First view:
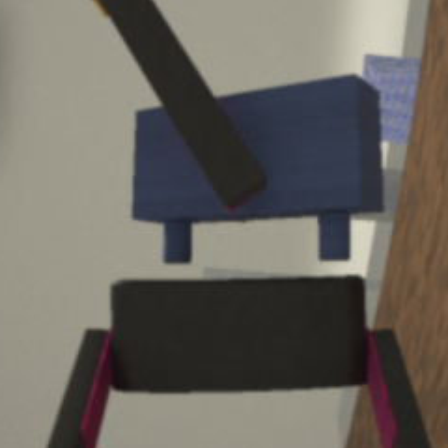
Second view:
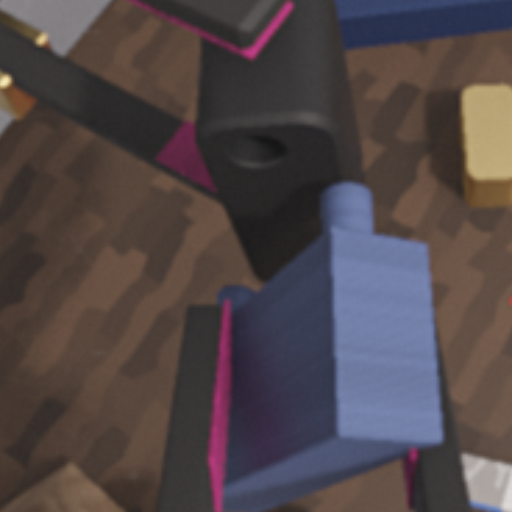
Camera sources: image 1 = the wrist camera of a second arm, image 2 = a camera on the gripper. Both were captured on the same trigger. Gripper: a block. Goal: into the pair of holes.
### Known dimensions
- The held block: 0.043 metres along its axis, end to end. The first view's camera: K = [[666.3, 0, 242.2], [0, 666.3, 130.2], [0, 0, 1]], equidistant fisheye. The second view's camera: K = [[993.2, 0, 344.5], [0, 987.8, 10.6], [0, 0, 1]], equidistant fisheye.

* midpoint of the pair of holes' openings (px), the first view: (236,278)
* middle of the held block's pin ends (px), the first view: (250,263)
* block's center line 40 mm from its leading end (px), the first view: (251,111)
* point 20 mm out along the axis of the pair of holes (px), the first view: (235,201)
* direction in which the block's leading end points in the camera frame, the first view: [-0.01, 0.97, -0.23]
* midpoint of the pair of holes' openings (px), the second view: (279,219)
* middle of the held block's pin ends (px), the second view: (285,247)
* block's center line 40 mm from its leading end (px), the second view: (288,465)
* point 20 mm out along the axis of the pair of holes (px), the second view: (280,322)
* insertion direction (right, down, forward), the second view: [-0.04, -0.77, 0.64]
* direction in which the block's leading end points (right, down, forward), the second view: [-0.04, -0.79, 0.62]
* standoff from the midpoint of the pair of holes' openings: 4.0 mm
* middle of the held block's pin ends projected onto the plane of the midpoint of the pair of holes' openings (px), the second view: (285,227)
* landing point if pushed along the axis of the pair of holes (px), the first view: (250,278)
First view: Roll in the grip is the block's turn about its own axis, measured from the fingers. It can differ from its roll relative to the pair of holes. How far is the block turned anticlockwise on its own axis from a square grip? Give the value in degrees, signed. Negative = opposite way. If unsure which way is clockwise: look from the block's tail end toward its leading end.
-26
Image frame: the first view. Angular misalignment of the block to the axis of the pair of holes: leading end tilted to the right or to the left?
left
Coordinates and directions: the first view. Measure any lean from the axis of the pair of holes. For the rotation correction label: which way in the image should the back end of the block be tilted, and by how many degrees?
Left, 2°
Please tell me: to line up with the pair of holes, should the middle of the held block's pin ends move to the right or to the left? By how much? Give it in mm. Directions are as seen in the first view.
left, 3.5 mm
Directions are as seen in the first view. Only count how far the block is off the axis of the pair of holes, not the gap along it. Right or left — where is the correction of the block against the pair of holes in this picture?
Left
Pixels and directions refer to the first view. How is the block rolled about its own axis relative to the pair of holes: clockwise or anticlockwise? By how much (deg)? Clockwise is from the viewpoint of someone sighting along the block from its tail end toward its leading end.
clockwise, 33°
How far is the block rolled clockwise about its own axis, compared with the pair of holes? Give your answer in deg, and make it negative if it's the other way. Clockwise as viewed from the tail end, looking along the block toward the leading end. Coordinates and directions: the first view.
33
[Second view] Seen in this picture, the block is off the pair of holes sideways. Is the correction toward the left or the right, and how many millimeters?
Toward the left, 1.0 mm
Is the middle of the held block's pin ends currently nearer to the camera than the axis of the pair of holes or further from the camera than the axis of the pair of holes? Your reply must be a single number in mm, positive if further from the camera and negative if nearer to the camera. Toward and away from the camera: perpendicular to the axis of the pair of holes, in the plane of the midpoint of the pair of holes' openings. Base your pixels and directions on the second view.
3.4
